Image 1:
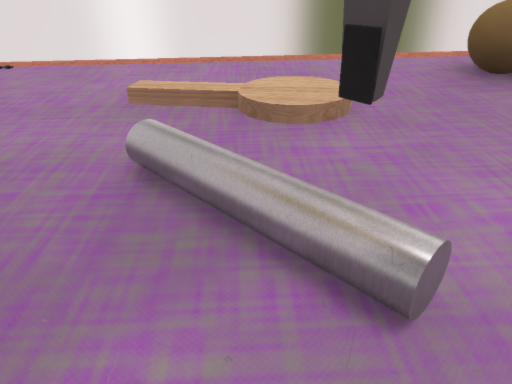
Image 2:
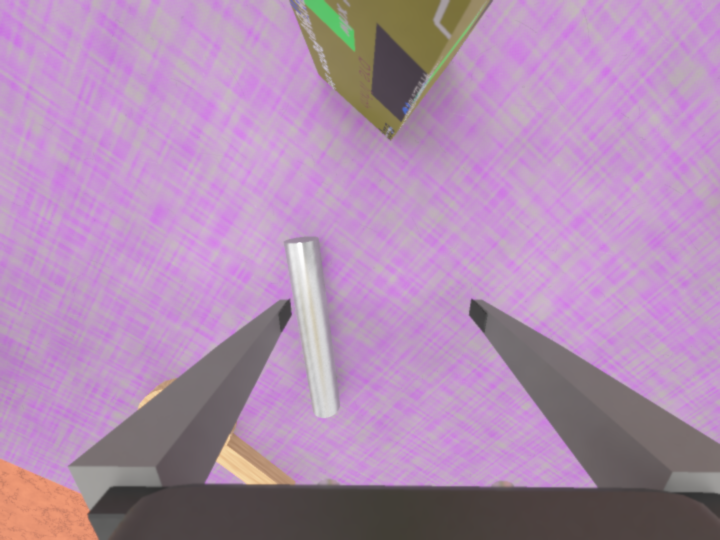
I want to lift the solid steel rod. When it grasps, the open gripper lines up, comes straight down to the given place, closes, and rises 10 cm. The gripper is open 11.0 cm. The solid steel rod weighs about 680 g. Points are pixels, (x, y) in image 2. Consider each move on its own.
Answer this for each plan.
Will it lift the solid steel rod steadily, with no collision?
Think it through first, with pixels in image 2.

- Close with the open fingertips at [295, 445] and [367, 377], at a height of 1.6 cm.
Way in: clear.
The fingers overlap it by 1.0 cm from their tips.
They only catch its edge, so the first finger pushes it aside.
Answer: No.

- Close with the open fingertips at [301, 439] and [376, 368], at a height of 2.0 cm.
Way in: clear.
The fingers overlap it by 0.7 cm from their tips.
They meet a corner or a slope.
That's too steep for friction to hold.
Answer: No.

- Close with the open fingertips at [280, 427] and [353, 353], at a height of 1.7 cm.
Way in: clear.
The fingers overlap it by 0.9 cm from their tips.
They meet a corner or a slope.
That's too steep for friction to hold.
Answer: No.

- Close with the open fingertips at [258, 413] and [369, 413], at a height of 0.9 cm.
Way in: clear.
Between the pads: nothing. They close 0.7 cm to the side of it.
Answer: No.

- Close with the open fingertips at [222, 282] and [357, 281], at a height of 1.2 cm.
Way in: clear.
The fingers overlap it by 1.5 cm from their tips.
Width at the pads: 2.7 cm
Once gripped, the pads press on it about 5° from head-on.
Weight: about 680 g
Center of mass: [315, 332], 4.6 cm horizontally from the middle of where it's gripped
That's more twist than the pads can resist.
Answer: No.
